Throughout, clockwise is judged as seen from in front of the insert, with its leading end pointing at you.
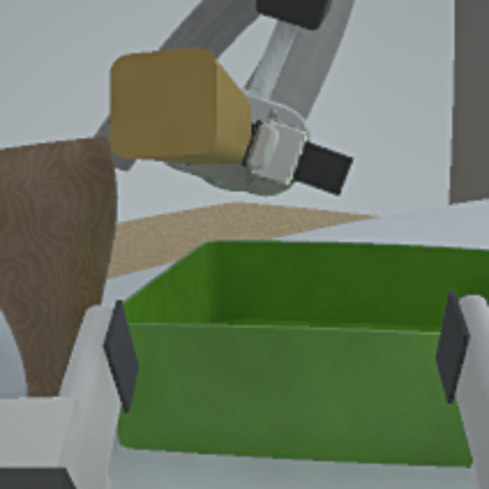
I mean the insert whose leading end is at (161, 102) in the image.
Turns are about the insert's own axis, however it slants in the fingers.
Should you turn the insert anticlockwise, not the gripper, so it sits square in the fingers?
no
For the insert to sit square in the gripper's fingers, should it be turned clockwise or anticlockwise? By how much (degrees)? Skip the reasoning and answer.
clockwise, 20°
